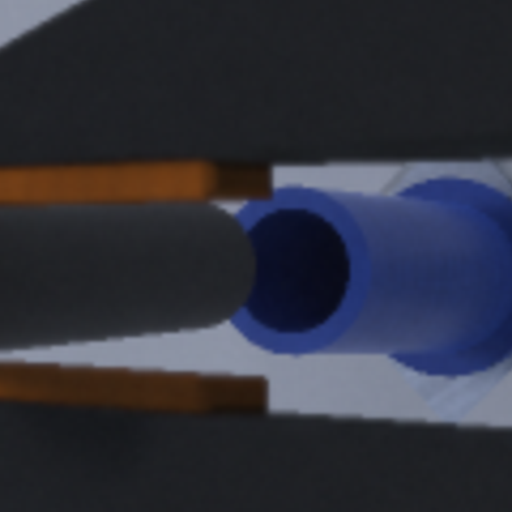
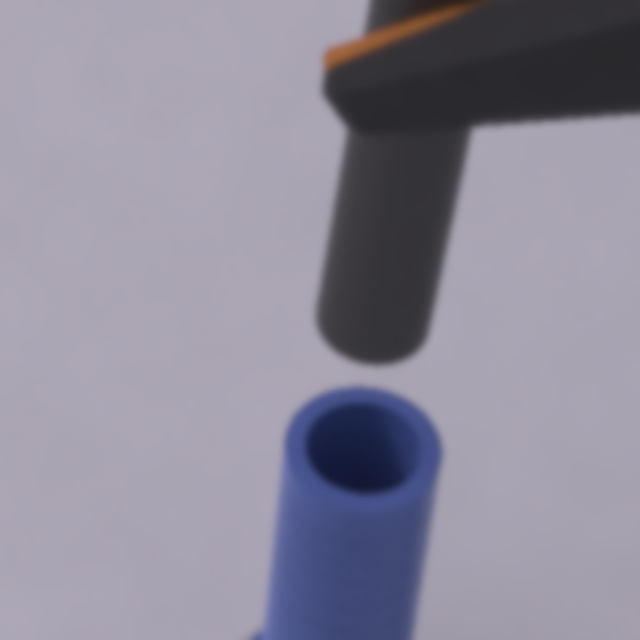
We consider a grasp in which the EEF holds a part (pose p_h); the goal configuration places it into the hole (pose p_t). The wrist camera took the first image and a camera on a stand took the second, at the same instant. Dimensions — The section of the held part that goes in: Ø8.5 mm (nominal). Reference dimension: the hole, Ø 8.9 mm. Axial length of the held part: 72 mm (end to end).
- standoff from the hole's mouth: 14.1 mm
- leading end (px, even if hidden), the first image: [201, 265]
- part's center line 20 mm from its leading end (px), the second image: [405, 152]
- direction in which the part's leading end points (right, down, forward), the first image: [0.42, -0.06, 0.91]
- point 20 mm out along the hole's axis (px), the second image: [386, 276]
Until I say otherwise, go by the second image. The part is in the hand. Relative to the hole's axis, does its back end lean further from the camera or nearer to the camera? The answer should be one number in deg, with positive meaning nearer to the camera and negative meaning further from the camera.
+2
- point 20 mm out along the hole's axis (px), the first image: [171, 265]
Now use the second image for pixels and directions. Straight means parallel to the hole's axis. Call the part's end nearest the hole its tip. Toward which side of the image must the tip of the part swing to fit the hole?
Right
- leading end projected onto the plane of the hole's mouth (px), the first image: [283, 268]
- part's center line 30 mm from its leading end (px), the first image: [1, 278]
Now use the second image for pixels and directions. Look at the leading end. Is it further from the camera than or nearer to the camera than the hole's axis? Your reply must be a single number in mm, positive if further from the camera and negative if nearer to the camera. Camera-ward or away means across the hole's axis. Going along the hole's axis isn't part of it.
+0.1
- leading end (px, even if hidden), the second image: [371, 326]
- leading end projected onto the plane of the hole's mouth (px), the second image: [355, 445]
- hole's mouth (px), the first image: [291, 270]
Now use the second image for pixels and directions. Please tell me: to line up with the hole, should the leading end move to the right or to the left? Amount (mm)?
right, 0.6 mm
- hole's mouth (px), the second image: [363, 448]
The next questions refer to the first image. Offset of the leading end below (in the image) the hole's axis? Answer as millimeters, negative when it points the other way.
-0.1
